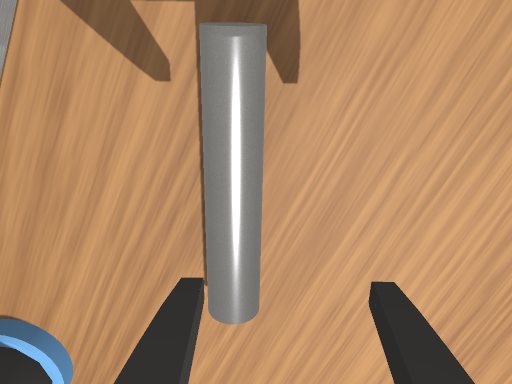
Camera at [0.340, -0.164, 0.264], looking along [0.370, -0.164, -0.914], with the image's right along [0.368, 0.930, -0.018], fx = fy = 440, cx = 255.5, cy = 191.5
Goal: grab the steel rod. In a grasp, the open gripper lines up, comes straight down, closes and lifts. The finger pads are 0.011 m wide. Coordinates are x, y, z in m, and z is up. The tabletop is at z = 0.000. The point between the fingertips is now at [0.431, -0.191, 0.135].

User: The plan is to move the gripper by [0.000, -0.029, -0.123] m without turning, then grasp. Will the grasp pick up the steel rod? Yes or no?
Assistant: Yes

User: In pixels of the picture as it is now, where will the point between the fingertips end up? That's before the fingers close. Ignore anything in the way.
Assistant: [233, 182]

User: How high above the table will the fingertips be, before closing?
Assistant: 0.012 m

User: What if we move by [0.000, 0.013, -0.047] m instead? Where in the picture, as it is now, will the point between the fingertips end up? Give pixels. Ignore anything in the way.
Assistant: [309, 217]

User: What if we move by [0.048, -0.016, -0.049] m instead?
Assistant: [286, 314]

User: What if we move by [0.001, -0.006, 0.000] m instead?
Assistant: [273, 296]

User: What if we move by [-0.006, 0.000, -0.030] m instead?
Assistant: [278, 234]
